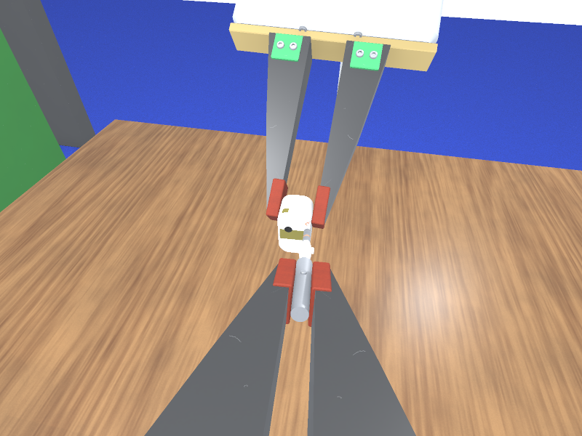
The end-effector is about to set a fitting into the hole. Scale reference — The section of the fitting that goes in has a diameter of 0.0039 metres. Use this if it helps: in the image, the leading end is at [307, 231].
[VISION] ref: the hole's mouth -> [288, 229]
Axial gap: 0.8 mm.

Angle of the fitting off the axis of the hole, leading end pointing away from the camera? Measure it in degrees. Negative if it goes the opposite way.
+20.6

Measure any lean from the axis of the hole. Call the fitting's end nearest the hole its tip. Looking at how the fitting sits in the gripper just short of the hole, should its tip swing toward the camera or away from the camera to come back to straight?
Its tip should swing 20.6° toward the camera.

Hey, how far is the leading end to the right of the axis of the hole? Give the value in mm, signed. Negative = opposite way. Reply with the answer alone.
+10.6

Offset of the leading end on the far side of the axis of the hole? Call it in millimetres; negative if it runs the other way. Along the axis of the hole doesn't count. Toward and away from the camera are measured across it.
-1.8

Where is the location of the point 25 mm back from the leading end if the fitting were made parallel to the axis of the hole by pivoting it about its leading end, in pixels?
[301, 266]

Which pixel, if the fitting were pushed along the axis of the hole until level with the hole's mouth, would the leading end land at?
[307, 230]
